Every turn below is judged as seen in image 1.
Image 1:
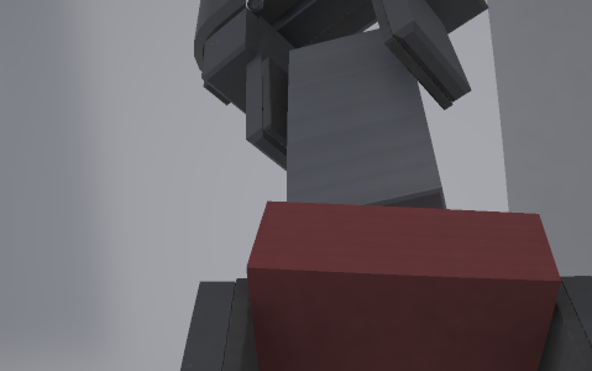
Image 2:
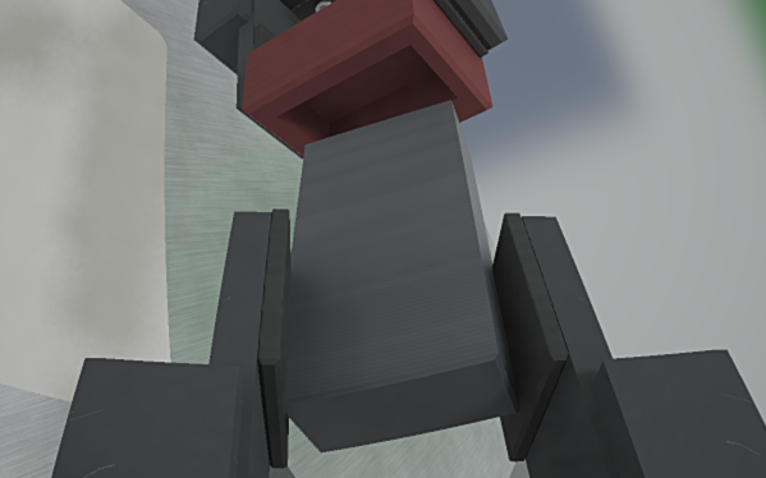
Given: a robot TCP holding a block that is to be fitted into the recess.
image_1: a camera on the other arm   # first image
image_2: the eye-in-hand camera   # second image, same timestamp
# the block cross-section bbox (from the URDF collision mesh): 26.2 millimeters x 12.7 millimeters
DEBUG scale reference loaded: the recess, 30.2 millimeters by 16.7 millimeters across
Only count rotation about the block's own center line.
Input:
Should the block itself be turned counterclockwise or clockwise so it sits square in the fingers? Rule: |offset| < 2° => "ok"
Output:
Counterclockwise
